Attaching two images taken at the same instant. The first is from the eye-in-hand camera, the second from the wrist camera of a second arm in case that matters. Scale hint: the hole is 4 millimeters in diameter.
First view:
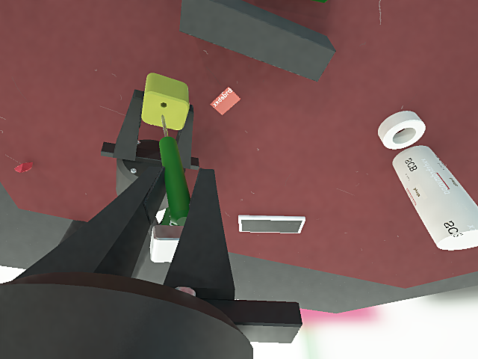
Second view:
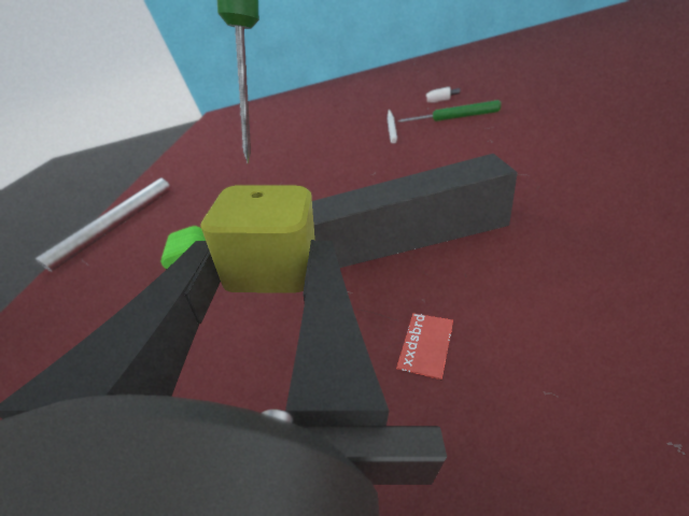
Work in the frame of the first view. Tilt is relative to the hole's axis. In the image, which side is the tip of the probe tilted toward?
Left
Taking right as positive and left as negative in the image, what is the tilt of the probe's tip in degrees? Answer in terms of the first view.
-7°
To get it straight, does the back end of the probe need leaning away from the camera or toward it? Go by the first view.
Away from the camera
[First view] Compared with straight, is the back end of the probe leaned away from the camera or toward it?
Toward the camera
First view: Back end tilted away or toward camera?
toward
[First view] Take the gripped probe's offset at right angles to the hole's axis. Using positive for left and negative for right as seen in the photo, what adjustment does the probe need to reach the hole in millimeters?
-0.8 mm
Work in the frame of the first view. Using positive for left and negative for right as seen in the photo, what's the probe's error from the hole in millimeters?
+0.8 mm
